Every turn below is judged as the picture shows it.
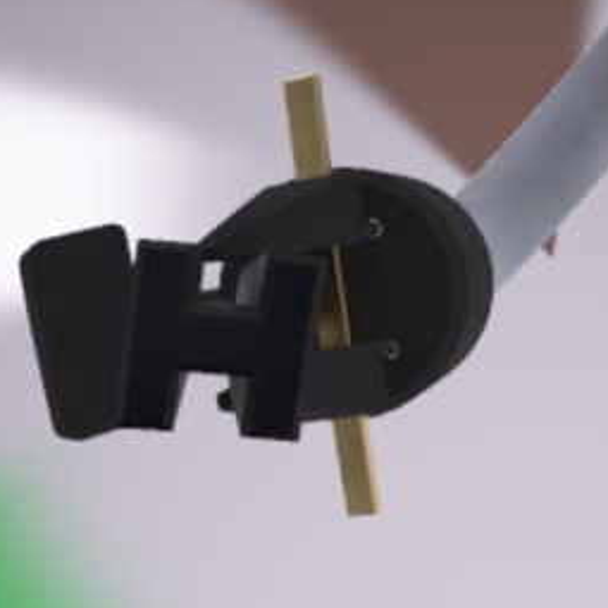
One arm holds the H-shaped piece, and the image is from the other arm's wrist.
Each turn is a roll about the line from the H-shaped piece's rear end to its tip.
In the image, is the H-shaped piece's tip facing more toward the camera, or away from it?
toward

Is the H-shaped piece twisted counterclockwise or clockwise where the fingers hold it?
clockwise

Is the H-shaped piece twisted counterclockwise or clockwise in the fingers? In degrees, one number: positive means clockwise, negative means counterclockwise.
+18
